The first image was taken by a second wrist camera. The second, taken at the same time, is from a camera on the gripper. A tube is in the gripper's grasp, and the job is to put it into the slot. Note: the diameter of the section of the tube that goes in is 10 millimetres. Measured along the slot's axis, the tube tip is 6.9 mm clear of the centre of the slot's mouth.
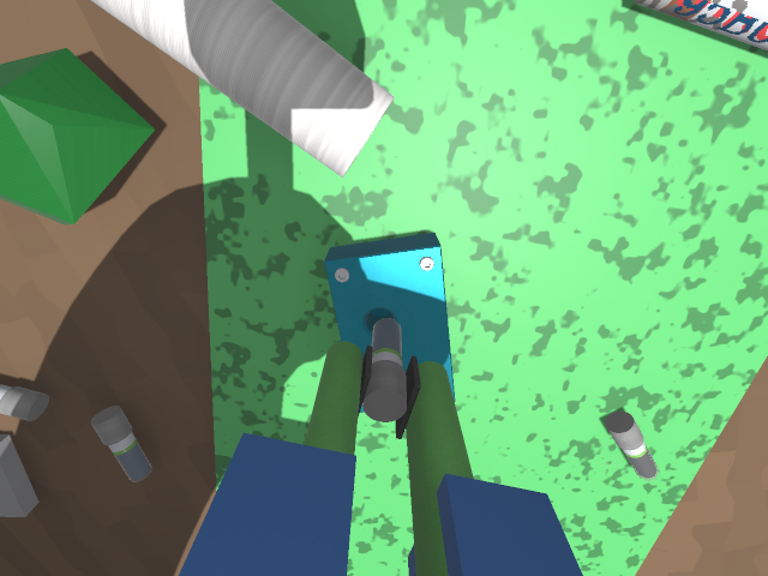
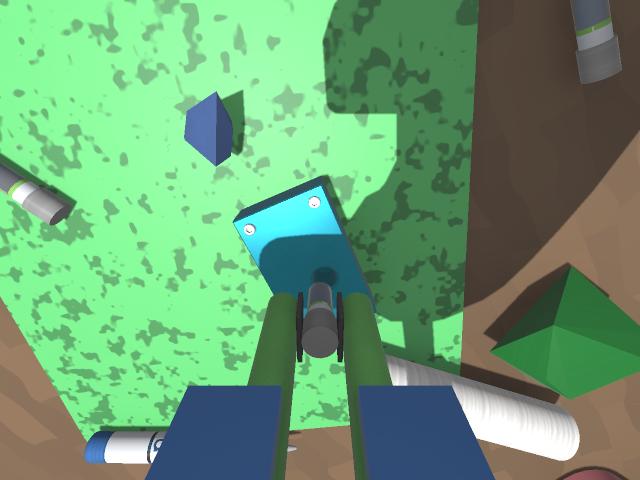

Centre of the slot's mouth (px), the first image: (379, 323)
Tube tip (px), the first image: (387, 328)
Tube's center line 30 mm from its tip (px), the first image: (385, 388)
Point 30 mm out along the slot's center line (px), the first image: (378, 370)
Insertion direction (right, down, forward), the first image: [0.00, -0.39, 0.92]
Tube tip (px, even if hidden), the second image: (320, 291)
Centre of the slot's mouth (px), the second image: (324, 279)
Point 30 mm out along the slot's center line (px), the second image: (326, 320)
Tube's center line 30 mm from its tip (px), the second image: (320, 330)
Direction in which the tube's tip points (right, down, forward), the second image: [0.00, -0.30, 0.95]
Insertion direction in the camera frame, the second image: [0.00, -0.39, 0.92]
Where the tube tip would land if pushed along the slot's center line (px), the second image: (320, 283)
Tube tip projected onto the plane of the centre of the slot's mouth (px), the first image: (387, 319)

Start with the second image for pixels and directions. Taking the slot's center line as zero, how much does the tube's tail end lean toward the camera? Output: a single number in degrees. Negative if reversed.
6

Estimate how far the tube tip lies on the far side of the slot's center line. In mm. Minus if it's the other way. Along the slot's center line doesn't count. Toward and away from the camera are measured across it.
2

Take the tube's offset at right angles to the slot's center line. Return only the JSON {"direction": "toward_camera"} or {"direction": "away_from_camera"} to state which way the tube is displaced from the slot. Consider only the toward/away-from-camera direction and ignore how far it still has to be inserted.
{"direction": "away_from_camera"}

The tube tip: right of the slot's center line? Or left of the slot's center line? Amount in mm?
Left, 2 mm

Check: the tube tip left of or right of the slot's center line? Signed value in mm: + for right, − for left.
-2
